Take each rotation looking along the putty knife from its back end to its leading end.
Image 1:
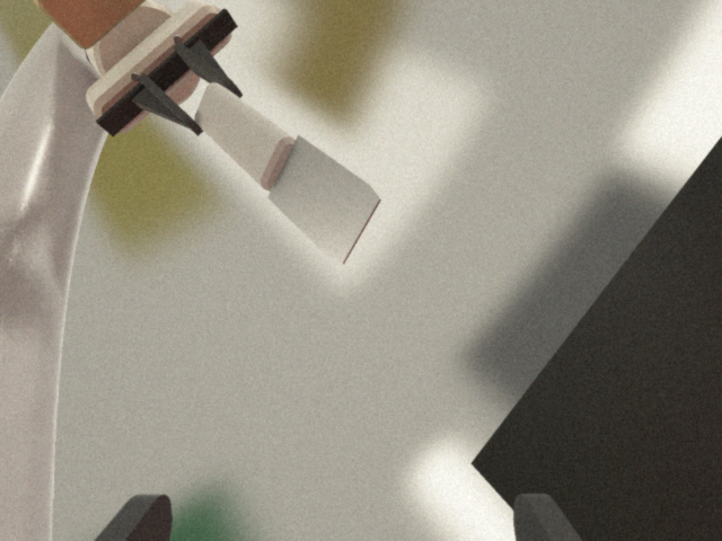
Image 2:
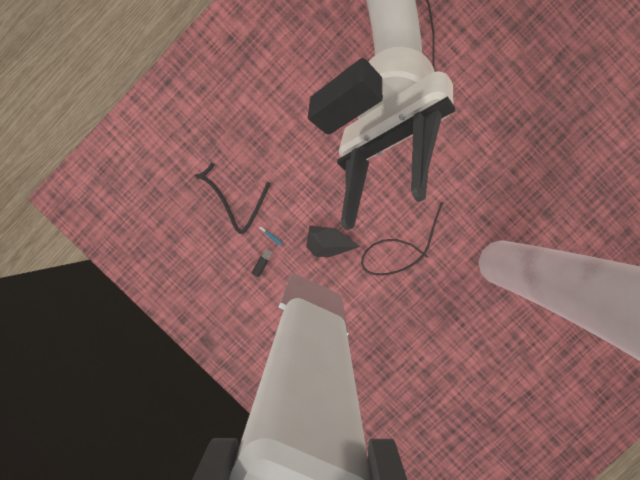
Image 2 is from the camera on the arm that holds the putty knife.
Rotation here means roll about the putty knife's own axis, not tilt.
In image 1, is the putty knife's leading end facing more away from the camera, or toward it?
toward

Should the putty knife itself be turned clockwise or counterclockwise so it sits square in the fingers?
counterclockwise

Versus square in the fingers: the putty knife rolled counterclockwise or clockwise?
clockwise
